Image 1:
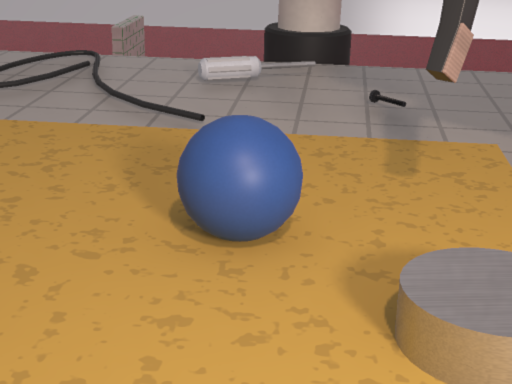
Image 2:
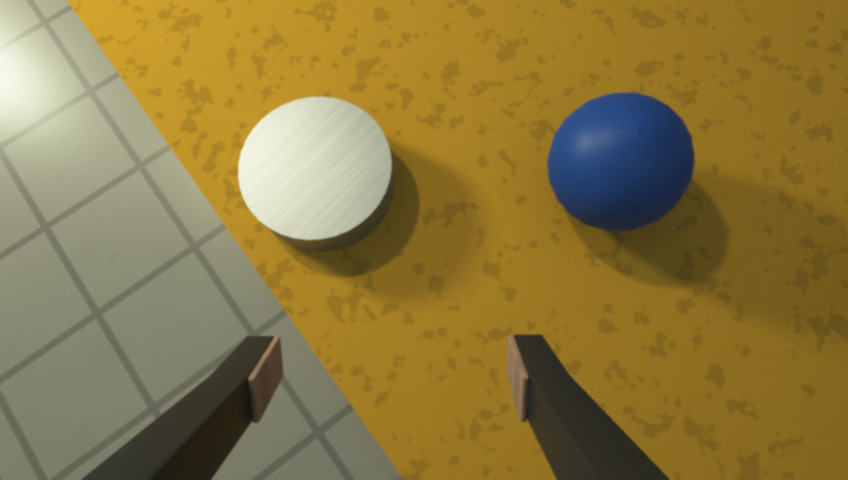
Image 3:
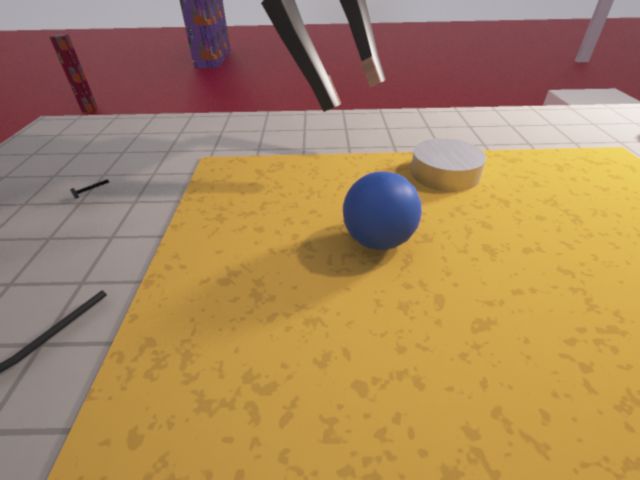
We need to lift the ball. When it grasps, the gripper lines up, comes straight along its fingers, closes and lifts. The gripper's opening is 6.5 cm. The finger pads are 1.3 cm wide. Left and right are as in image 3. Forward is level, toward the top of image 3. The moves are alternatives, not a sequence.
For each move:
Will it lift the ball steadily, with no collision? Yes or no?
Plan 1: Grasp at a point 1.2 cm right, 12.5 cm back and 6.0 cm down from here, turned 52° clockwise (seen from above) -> Yes
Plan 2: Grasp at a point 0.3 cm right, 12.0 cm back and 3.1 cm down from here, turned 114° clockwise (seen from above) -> Yes
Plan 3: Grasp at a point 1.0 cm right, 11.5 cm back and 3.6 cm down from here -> Yes
